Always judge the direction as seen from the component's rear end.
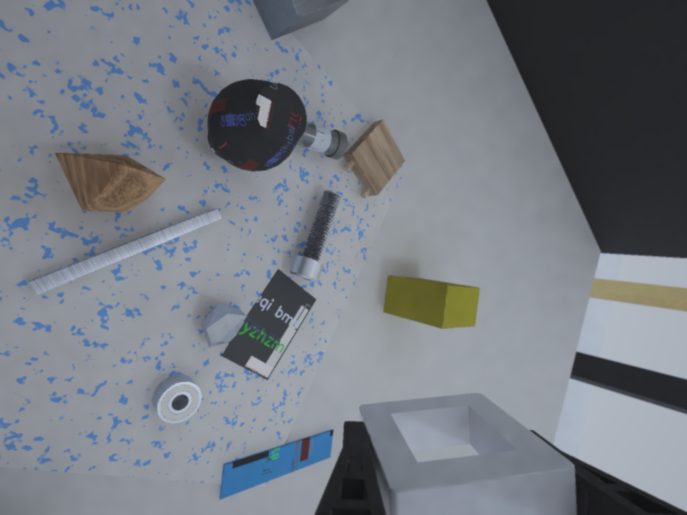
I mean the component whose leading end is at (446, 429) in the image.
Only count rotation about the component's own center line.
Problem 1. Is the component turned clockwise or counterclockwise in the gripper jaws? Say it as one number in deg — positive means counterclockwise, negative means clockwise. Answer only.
-6
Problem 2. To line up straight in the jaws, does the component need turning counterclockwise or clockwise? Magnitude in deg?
counterclockwise, 6°
